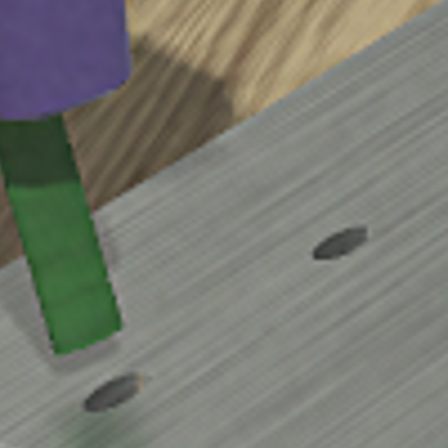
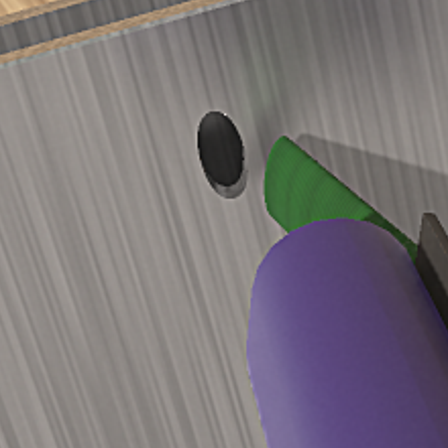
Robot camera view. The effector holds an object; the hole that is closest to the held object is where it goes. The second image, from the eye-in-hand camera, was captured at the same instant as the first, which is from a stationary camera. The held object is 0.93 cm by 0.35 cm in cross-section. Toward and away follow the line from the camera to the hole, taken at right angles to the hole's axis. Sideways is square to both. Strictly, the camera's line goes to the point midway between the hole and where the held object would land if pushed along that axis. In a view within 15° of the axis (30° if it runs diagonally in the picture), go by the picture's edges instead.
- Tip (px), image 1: (89, 340)
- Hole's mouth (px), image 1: (116, 391)
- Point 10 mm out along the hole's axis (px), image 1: (108, 311)
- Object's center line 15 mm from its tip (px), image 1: (53, 216)
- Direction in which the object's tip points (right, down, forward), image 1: [0.26, 0.93, 0.25]
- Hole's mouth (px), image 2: (222, 155)
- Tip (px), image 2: (280, 178)
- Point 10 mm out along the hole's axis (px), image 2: (235, 198)
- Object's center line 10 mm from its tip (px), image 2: (320, 215)
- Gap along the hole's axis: 4.2 mm
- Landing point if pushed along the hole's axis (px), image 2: (273, 160)
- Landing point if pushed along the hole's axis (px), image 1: (92, 374)
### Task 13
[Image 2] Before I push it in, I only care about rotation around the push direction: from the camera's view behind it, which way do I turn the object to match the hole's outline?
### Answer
Counterclockwise
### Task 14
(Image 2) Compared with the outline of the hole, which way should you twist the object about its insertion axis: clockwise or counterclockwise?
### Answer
Twist it counterclockwise.
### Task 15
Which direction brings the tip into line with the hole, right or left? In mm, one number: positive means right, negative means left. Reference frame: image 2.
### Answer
-4.9
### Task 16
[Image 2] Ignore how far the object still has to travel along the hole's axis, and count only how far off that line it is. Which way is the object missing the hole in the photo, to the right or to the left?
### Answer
It's missing it to the right.
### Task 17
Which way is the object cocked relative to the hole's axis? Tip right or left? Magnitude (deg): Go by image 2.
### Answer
14° left
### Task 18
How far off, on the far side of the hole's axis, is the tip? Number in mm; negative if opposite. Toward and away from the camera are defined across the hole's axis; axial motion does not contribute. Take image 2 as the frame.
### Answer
2.5
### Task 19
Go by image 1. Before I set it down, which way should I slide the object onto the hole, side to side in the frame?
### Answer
Right
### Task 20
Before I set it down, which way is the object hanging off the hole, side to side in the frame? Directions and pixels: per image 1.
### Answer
Left
